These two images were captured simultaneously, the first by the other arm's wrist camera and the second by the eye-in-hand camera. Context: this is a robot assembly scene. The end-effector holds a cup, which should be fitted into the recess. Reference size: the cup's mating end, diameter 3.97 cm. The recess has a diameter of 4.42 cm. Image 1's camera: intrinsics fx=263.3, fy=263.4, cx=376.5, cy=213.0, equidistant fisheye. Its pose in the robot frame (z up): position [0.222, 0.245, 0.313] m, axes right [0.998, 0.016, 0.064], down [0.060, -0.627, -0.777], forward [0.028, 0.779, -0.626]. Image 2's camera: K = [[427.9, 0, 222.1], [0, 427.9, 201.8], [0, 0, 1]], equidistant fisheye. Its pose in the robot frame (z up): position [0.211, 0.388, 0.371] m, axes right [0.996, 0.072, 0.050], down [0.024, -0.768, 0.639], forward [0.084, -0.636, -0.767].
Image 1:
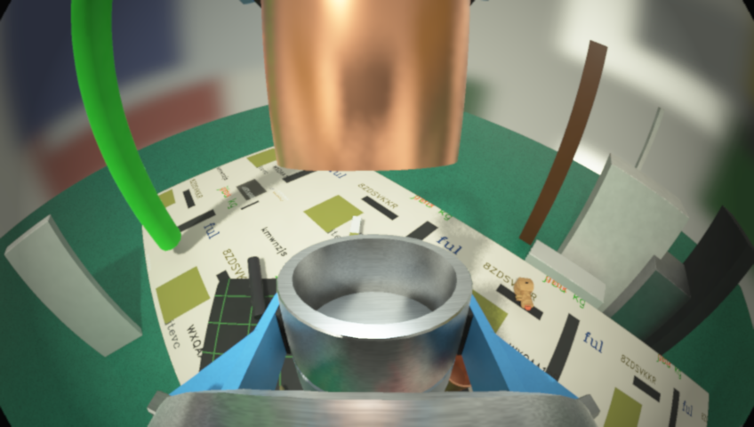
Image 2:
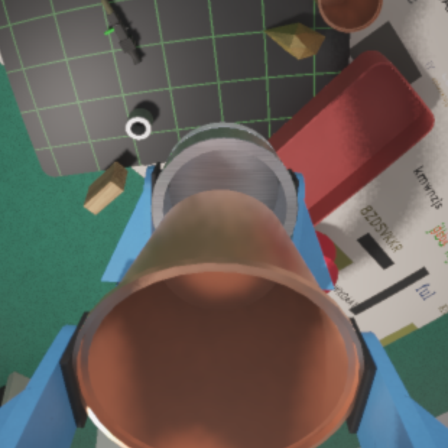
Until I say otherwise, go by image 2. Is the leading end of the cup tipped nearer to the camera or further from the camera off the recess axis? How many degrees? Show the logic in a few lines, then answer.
If it were straight, the cup would be seen about 26° from end-on
It's seen about 26° from end-on
Its rear end leans 26 - 26 = 0°
=> 0 deg
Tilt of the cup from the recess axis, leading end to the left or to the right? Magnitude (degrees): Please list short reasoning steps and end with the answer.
Leading end at [220, 255]
50 mm back along its center line: [217, 370]
If it were straight, that would be at [223, 368]
The difference has a component of 5.7 px to the left
At about 5.32 px/mm, that's 5.7 / 5.32 = 1.1 mm
Its rear end leans asin(1.1 / 50) = 1° that way, so its leading end points to the right
=> right, 1 deg
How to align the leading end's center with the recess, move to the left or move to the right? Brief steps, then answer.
Leading end at [220, 255], recess at [225, 210]
Gap along the axis ≈ 30.2 mm
Pushed straight in, it lands at [219, 218]
Its miss has a component of 5.8 px to the left
Scale that way ≈ 2.82 px/mm
Offset = 5.8 / 2.82 = 2.1 mm
=> right
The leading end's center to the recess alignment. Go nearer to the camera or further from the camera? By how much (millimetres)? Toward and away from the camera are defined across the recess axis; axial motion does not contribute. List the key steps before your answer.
Image 2: leading end at [220, 255], recess at [225, 210]
Image 1: leading end at [367, 156], recess at [374, 270]
Let g be the gap along the axis, d the offset away from image 2's camera, and s the offset to the right in image 2
s ≈ -2.1 mm
In image 2 it looks 12.7 mm out along the axis: 0.34 g + 0.94 d + 0.02 s = 12.7
In image 1 it looks 24.7 mm out along the axis: 0.87 g - 0.5 d + 0.05 s = 24.7
Solving: g = 30.1 mm, d = 2.7 mm
=> nearer, 2.7 mm
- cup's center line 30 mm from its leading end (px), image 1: [365, 28]
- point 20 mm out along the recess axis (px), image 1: [375, 197]
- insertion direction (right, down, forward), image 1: [-0.01, 0.95, 0.30]
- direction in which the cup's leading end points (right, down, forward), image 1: [0.01, 0.95, 0.32]
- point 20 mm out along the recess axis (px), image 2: [226, 232]
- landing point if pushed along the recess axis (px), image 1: [367, 275]
